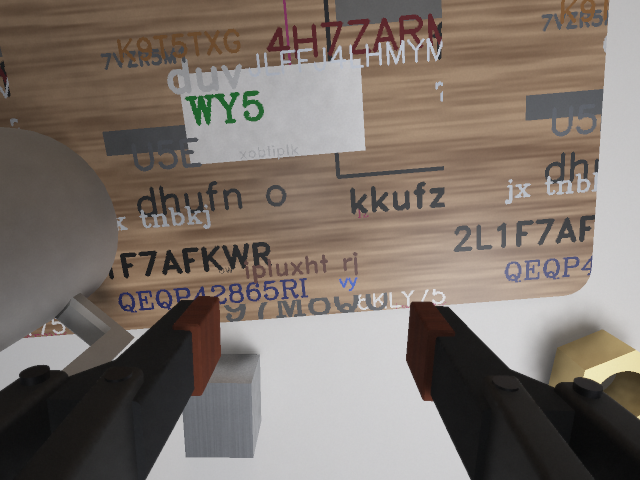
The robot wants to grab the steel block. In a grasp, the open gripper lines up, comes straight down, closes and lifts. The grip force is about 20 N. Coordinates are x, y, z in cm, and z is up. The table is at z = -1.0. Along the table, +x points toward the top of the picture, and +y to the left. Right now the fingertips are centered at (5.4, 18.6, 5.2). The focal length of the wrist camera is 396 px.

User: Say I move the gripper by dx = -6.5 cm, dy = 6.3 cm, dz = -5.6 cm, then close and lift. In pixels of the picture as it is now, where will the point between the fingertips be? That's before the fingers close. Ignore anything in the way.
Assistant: (181, 405)

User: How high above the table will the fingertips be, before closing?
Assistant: 0.6 cm

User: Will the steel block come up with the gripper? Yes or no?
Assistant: No

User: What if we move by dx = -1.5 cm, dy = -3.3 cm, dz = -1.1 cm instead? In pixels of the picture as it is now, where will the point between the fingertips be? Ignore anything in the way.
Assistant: (415, 356)

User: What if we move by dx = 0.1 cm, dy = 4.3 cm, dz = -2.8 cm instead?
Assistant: (198, 293)

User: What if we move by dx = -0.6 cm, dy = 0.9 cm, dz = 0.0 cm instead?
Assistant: (285, 347)

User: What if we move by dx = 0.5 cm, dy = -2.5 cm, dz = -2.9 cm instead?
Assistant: (384, 282)

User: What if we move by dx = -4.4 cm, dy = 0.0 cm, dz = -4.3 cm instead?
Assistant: (315, 380)

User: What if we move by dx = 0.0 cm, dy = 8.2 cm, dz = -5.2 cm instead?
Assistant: (123, 277)

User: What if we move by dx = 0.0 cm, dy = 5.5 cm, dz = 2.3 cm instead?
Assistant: (84, 371)
